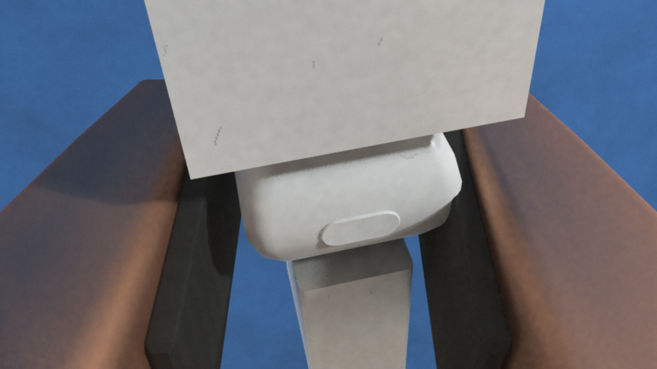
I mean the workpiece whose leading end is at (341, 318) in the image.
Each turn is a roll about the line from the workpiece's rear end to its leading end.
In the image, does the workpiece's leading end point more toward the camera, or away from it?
Away

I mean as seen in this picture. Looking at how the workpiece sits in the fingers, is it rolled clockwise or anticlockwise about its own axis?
Anticlockwise
